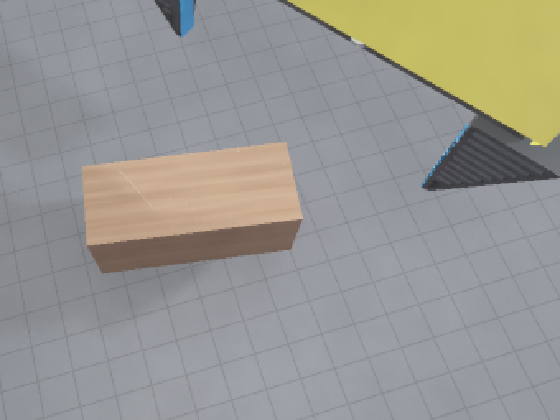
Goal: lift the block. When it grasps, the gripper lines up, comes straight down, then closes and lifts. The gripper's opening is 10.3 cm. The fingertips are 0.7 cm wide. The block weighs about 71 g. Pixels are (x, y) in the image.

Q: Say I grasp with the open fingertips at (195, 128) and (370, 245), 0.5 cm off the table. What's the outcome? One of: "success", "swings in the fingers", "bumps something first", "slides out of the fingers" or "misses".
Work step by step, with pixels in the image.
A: Way in: clear.
The fingers overlap it by 3.2 cm from their tips.
They meet a corner or a slope.
That's too steep for friction to hold.
Answer: slides out of the fingers
